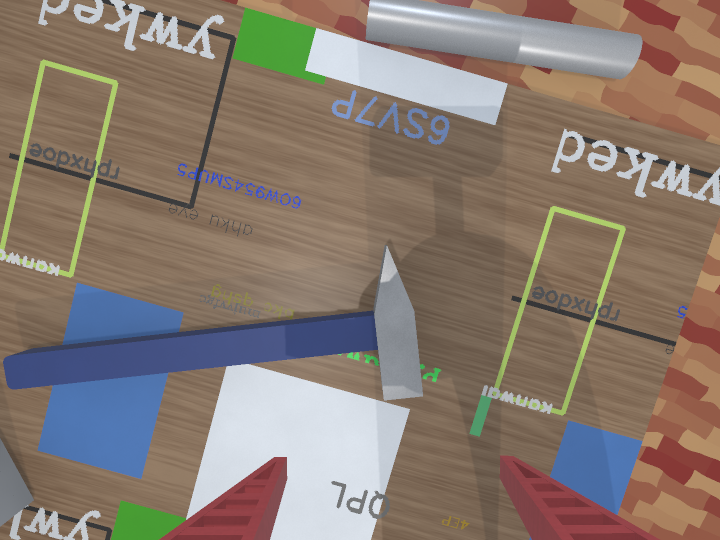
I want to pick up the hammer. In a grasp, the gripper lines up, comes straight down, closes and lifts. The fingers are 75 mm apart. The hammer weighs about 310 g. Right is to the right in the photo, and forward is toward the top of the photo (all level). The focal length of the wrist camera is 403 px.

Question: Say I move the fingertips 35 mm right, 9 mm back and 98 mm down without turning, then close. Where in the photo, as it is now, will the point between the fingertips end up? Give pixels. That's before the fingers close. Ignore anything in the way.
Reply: [439, 390]

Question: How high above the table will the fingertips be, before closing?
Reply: 8 mm

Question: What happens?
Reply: A finger catches its edge, and pushes it aside.
